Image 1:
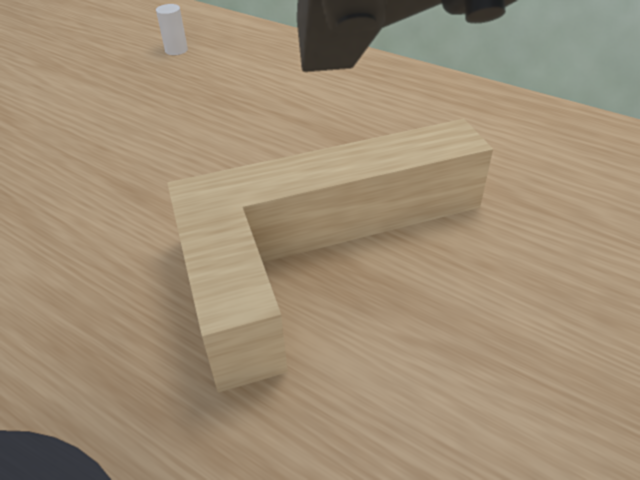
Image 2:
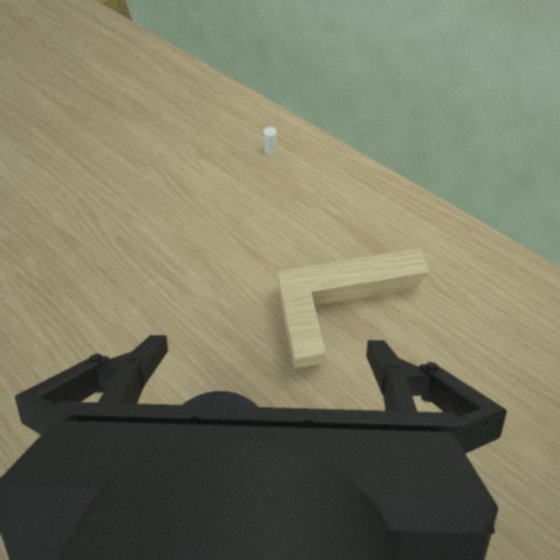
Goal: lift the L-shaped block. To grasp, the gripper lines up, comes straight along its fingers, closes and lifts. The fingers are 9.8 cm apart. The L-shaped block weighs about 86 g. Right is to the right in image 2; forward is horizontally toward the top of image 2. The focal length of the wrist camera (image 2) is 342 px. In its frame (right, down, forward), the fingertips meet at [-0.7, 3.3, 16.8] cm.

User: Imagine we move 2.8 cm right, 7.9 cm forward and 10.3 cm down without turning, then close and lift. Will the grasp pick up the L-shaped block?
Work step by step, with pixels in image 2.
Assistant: Open fingertips: [249, 290] and [363, 292]
Their height above the table: 2.7 cm
Way in: clear.
The fingers overlap it by 1.1 cm from their tips.
Width at the pads: 2.8 cm
Once gripped, the pads press on it about 15° from head-on.
Weight: about 86 g
Center of mass: [337, 294]
The pads can hold that.
Answer: Yes.
